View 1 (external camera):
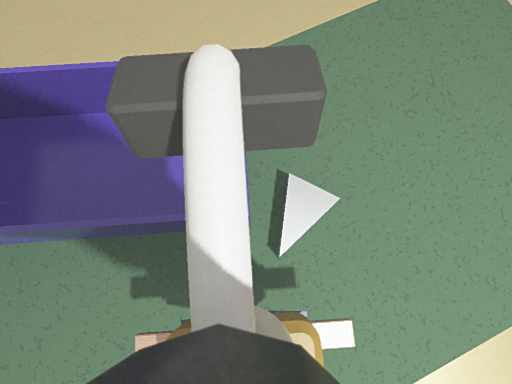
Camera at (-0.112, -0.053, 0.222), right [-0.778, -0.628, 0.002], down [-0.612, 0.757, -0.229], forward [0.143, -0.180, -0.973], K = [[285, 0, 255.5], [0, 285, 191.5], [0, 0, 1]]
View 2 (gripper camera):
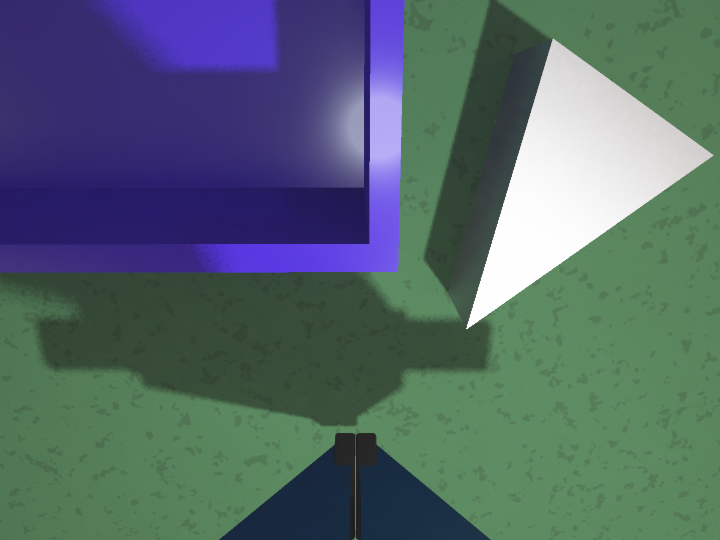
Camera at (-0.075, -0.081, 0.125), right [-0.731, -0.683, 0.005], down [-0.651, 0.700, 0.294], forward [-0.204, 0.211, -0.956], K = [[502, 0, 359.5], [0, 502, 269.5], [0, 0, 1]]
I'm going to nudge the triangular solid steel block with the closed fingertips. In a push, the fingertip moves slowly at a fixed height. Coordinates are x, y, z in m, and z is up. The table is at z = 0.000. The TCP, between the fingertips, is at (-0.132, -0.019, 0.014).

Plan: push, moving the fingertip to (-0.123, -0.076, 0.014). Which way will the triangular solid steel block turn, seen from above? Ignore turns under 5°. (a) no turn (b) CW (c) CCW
a

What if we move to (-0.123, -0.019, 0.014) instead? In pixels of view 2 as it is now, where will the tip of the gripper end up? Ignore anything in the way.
(329, 432)

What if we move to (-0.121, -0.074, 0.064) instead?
(566, 389)
